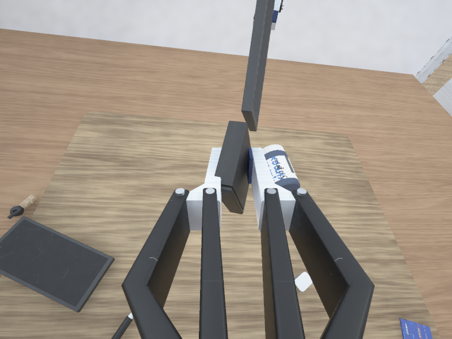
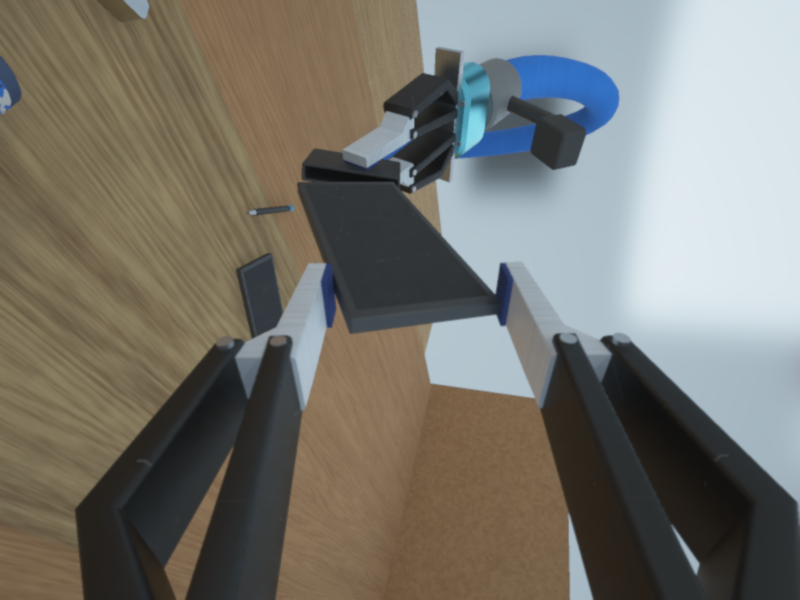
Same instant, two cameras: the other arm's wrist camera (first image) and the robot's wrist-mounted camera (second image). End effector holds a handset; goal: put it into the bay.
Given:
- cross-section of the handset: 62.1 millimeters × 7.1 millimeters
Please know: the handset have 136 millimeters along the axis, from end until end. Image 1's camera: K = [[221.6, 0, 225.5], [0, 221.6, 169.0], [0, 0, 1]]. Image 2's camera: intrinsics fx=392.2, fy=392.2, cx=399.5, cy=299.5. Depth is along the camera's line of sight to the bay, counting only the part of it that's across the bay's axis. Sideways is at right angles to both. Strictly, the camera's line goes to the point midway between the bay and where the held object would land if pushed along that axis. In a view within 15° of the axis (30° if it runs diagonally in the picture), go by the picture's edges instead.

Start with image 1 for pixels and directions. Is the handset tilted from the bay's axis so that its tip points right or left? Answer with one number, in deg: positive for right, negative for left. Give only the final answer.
5.0
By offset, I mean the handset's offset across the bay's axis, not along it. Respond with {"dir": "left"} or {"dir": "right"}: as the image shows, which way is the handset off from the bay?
{"dir": "right"}
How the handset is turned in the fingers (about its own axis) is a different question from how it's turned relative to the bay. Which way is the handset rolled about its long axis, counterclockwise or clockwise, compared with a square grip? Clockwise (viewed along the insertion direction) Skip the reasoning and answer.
clockwise
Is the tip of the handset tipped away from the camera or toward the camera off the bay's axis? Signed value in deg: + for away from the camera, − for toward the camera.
18.9
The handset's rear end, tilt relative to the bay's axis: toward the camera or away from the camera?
toward
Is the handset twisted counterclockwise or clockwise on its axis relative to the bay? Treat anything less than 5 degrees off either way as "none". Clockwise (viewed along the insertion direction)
none
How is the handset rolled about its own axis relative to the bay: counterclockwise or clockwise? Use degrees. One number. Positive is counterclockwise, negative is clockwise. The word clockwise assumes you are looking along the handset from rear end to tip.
2.5
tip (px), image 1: [250, 123]
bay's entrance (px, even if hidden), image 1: [243, 146]
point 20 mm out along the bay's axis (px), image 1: [248, 123]
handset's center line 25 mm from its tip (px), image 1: [254, 92]
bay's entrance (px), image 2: [351, 179]
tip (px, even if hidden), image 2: [347, 187]
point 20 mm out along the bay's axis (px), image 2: [348, 188]
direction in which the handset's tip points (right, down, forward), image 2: [-0.33, -0.57, 0.75]
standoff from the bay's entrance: 2.10 cm
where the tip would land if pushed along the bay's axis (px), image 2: [350, 177]
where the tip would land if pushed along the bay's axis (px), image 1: [244, 146]
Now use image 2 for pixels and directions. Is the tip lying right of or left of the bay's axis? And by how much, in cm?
left, 0.08 cm
